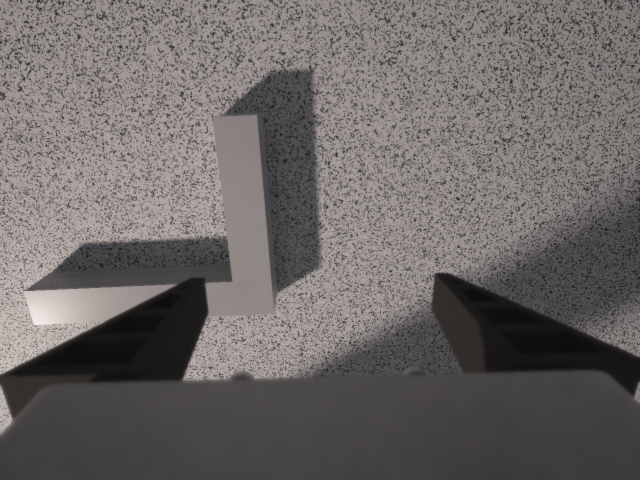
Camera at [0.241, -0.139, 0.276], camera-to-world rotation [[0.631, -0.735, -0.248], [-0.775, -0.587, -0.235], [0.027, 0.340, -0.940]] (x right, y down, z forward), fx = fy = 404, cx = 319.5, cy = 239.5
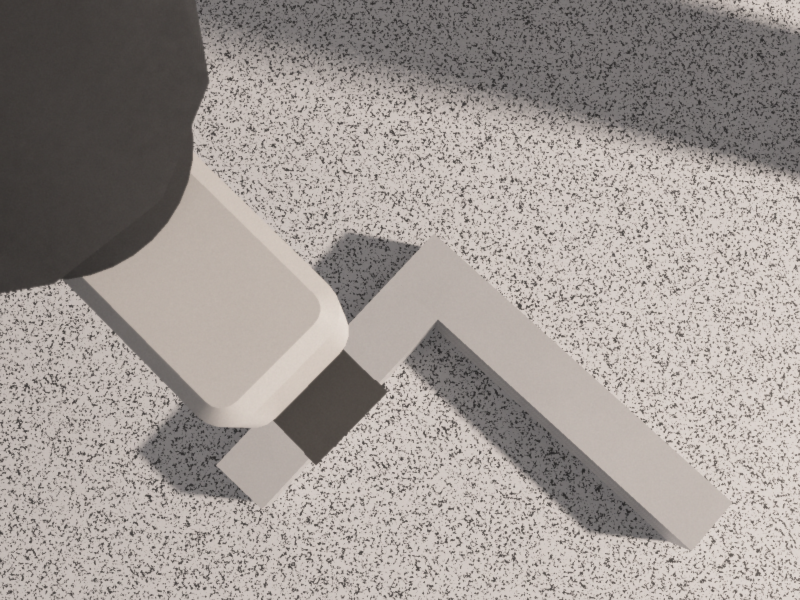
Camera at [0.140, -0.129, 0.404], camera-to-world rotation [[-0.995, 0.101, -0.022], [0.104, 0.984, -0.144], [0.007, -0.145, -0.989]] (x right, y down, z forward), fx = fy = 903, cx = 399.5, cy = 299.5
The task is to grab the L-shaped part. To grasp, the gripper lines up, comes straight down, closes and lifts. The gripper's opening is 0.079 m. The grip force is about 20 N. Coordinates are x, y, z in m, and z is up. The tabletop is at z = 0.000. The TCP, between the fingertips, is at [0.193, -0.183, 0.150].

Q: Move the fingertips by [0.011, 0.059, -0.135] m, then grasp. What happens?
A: It's held firmly, and lifts cleanly.

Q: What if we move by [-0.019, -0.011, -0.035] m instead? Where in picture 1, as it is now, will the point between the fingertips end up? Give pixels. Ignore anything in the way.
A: [311, 300]

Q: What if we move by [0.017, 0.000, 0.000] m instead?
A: [352, 258]

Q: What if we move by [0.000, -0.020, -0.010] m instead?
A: [360, 310]

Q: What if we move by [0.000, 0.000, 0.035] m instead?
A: [324, 354]
